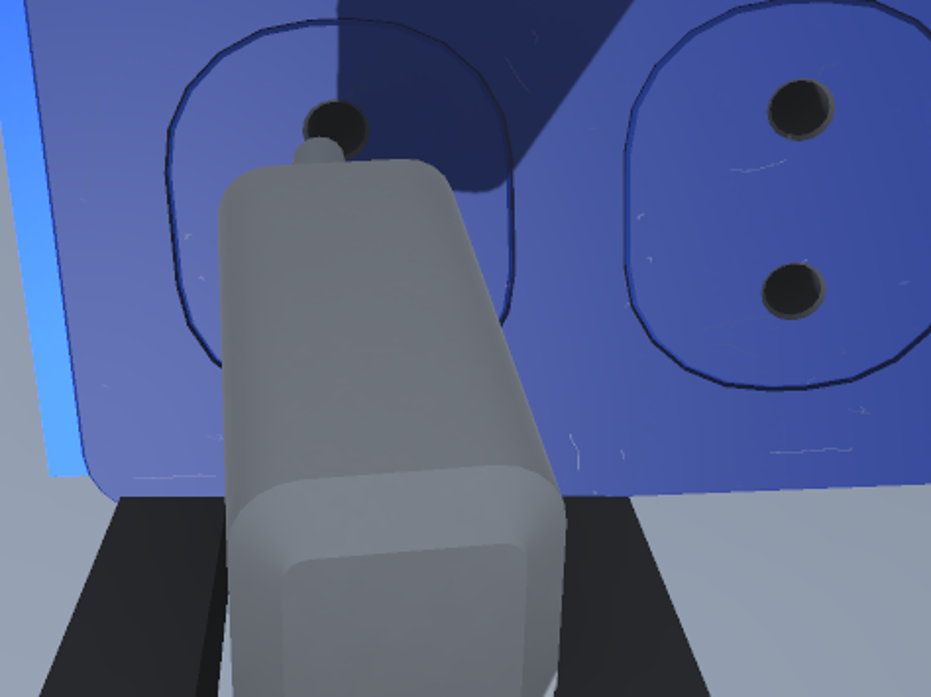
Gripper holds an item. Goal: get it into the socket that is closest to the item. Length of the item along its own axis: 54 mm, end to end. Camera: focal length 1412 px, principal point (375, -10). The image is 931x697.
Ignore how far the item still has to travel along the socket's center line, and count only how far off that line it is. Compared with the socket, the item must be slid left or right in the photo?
Right
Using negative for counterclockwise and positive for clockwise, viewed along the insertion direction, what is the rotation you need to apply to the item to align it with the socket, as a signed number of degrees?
-3°
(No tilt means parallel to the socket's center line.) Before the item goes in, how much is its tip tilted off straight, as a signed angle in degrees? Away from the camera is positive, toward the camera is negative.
-2°
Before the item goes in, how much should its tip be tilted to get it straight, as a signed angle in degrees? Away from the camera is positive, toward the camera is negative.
+2°
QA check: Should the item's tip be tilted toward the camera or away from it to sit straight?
The tip should be tilted 2° away from the camera.
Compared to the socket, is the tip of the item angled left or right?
Left.
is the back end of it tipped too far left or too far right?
right
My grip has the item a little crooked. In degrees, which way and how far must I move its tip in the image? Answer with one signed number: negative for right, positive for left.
-7°
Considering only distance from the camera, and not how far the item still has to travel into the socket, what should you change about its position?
Move it farther from the camera
